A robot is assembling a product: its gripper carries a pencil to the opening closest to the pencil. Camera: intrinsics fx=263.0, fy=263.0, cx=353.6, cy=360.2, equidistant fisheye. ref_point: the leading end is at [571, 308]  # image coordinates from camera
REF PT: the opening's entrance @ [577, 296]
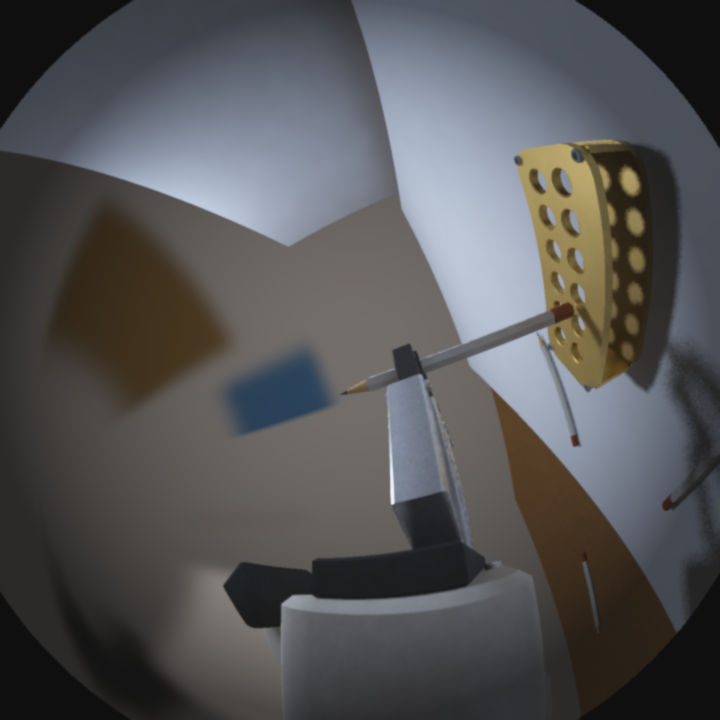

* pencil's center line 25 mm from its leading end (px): [534, 323]
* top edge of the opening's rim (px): [572, 284]
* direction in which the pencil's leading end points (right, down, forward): [0.88, -0.34, -0.33]
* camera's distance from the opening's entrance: 15.6 cm
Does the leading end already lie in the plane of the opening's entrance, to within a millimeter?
no
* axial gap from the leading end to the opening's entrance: 5.4 mm
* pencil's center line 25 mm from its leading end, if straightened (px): [535, 324]
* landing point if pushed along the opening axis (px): [578, 305]
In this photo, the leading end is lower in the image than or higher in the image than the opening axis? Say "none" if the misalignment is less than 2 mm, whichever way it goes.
lower
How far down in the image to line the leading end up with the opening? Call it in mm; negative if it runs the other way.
-4.7
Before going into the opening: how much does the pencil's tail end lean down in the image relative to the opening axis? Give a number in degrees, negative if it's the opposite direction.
-1
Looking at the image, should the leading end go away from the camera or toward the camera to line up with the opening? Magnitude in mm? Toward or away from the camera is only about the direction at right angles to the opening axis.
toward, 3.5 mm
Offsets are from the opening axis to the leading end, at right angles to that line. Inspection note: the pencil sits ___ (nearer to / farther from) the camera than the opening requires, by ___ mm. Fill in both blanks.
Farther from, 3.5 mm
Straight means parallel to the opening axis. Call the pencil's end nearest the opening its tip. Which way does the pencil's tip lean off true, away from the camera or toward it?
Toward
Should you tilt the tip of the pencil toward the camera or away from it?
away
